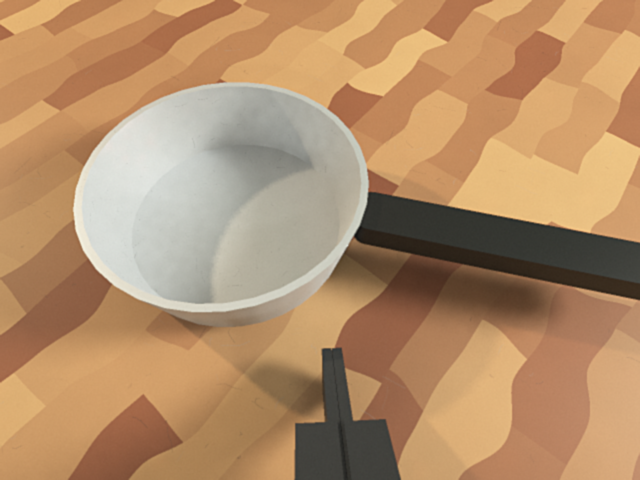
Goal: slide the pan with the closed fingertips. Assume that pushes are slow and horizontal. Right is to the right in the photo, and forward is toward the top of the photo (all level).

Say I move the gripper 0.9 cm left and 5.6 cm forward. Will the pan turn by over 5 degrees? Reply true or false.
true

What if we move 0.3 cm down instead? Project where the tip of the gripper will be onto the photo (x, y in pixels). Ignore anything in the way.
(331, 369)

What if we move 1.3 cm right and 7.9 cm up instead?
(388, 299)
